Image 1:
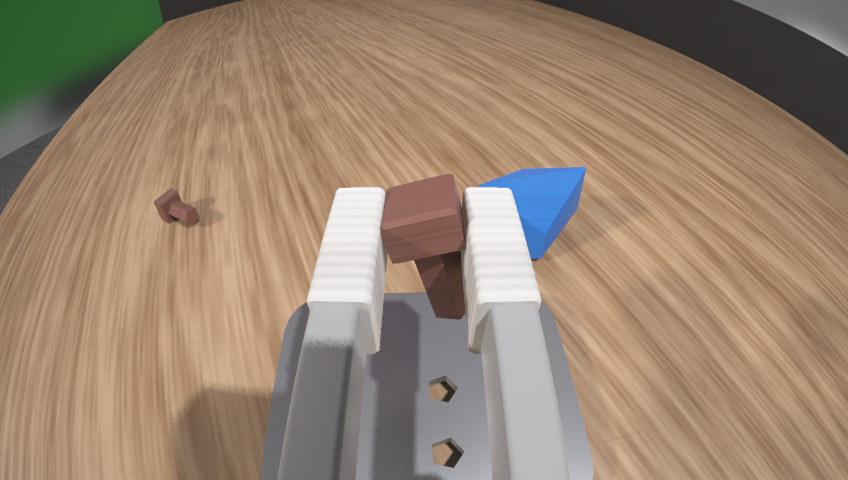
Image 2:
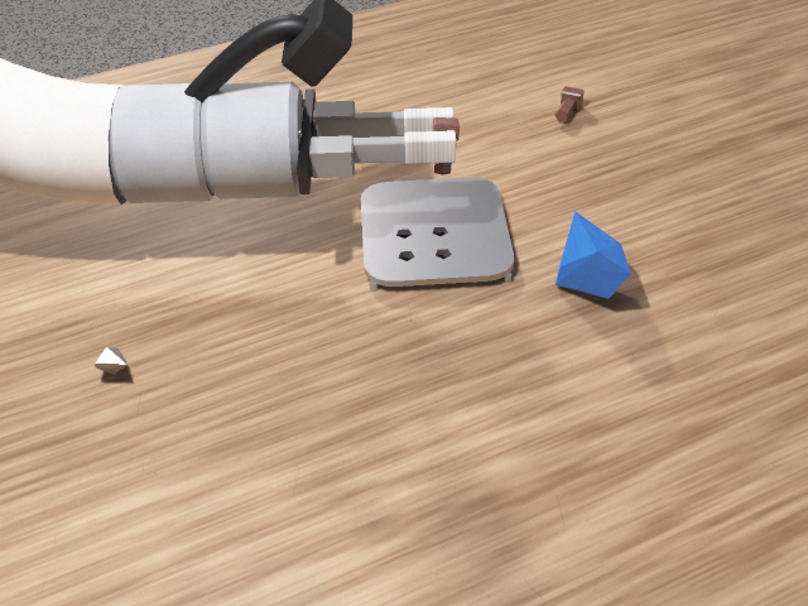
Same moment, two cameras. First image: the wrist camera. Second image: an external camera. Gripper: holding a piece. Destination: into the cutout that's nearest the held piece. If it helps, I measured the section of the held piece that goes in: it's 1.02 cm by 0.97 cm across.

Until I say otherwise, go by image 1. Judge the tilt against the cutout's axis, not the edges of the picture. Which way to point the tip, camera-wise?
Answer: Away from the camera.
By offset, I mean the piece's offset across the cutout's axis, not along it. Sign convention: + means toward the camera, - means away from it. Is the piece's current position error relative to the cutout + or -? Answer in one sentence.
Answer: The error is -.
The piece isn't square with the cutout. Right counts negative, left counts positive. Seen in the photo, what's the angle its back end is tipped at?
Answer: 16°
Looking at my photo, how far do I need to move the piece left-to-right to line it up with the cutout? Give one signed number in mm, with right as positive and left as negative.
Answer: -0.9 mm
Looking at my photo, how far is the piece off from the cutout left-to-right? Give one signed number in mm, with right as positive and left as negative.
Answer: +0.9 mm
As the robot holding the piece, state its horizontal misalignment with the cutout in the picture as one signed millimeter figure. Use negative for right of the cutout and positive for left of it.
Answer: -0.9 mm
